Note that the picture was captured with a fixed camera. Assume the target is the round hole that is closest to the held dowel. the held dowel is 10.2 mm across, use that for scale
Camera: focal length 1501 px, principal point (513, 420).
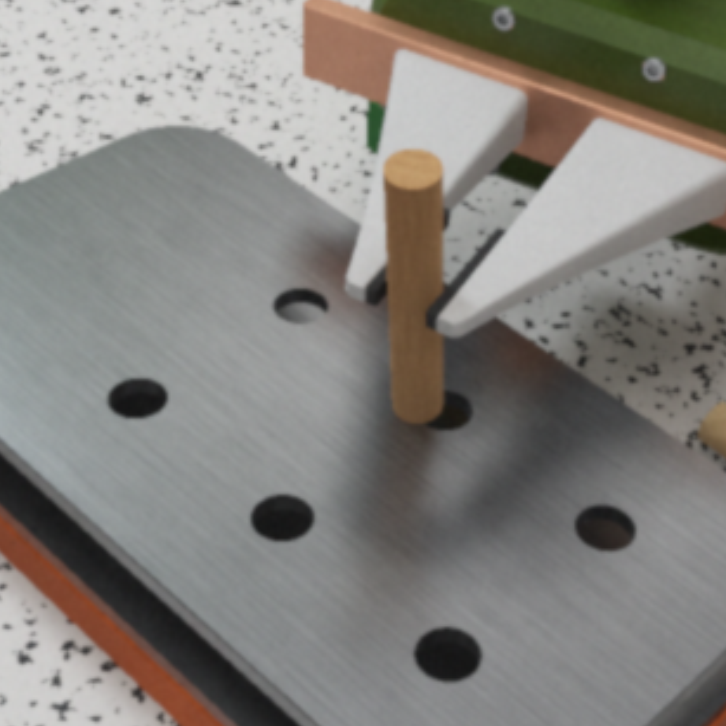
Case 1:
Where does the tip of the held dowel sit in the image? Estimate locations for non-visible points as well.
(417, 403)
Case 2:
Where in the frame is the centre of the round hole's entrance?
(443, 410)
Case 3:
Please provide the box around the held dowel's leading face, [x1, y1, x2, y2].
[392, 384, 442, 423]
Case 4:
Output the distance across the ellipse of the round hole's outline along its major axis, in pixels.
58
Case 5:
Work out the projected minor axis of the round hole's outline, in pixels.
40
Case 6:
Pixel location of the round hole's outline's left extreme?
(414, 407)
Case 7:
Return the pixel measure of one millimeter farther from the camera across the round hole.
3.5
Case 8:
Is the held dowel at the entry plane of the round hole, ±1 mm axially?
Yes
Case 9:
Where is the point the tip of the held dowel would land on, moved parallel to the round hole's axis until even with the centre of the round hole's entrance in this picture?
(417, 406)
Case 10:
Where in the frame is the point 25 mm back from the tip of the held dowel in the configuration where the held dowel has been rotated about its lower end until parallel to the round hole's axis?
(424, 308)
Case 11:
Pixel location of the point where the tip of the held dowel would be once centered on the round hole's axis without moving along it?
(444, 407)
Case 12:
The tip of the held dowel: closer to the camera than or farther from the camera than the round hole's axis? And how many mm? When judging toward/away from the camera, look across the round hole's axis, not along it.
0.4 mm farther
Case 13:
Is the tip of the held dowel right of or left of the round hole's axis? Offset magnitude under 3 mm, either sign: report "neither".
Left
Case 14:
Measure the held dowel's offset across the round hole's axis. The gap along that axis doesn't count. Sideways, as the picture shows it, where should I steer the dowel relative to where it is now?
Further right
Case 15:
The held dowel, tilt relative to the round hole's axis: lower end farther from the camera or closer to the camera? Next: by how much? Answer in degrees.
7 degrees farther
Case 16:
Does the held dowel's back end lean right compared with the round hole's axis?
No
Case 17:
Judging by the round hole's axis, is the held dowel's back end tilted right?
No
